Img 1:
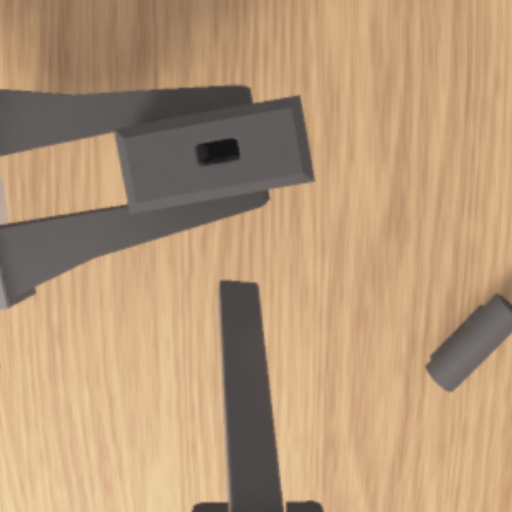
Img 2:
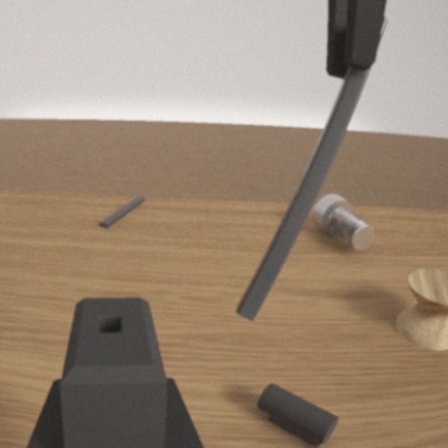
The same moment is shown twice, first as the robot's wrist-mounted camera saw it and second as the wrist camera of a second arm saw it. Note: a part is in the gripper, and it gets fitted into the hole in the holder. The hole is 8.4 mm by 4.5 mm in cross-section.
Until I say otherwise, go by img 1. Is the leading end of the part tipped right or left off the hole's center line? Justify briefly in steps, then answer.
Leading end at [238, 288]
50 mm back along its center line: [254, 496]
If it were straight, that would be at [218, 372]
The difference has a component of 32.6 px right
At about 7.07 px/mm, that's 32.6 / 7.07 = 4.6 mm
Its tail end leans asin(4.6 / 50) = 5° that way, so its leading end points left
Answer: left
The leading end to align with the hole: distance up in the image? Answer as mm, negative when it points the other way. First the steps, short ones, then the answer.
Leading end at [238, 288], hole at [218, 151]
Gap along the axis ≈ 1.5 mm
Pushed straight in, it lands at [238, 287]
Its miss has a component of 135.9 px down in the image
Scale that way ≈ 5.01 px/mm
Offset = 135.9 / 5.01 = 27.1 mm
Answer: 27.1
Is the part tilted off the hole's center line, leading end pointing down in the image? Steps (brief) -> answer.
Leading end at [238, 288]
50 mm back along its center line: [254, 496]
If it were straight, that would be at [218, 372]
The difference has a component of 138.6 px down in the image
At about 6.35 px/mm, that's 138.6 / 6.35 = 21.8 mm
Its tail end leans asin(21.8 / 50) = 26° that way, so its leading end points up in the image
Answer: no
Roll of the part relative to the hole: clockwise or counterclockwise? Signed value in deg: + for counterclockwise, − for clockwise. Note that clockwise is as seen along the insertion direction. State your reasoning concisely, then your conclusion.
Across its leading end, its midline runs from [218, 287] to [257, 290]
Matched to the hole, that would run from [218, 292] to [257, 285]
So it's rolled about 19° clockwise
Answer: -19
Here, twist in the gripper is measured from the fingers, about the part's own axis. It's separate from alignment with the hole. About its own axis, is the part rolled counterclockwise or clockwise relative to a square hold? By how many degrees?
clockwise, 10°
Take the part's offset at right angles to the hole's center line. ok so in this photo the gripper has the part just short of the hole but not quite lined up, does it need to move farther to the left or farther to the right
farther to the left
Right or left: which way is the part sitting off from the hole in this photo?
right
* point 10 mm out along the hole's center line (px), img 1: [213, 154]
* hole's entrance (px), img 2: [110, 323]
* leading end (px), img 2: [244, 313]
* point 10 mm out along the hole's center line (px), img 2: [109, 277]
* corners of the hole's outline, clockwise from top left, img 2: [99, 316], [120, 315], [121, 332], [98, 332]
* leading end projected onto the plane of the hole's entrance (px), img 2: [244, 320]
